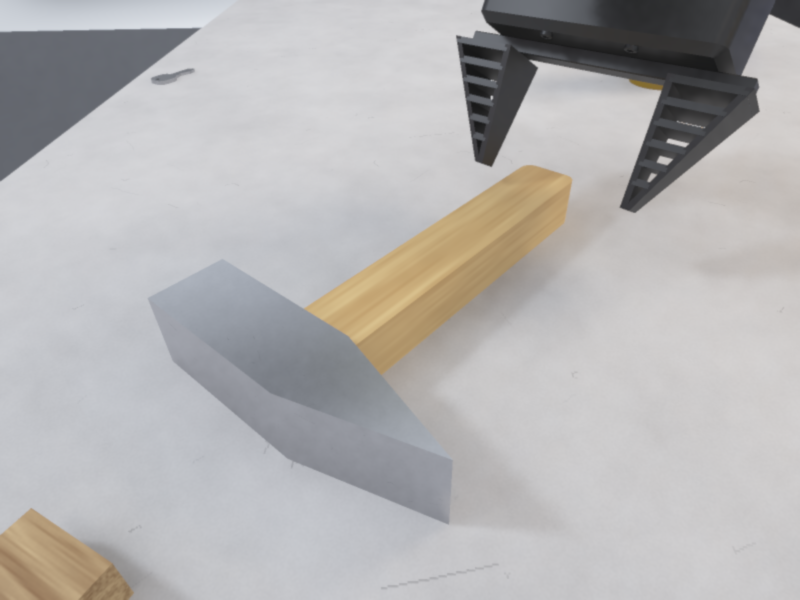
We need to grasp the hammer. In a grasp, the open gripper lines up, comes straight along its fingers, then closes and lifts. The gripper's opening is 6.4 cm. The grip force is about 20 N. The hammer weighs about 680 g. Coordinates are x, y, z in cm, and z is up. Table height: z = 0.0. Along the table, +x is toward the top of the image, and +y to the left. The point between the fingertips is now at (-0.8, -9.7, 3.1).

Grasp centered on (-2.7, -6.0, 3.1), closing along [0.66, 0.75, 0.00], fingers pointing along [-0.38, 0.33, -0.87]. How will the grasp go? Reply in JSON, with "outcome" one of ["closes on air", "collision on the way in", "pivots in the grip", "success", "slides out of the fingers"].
{"outcome": "closes on air"}
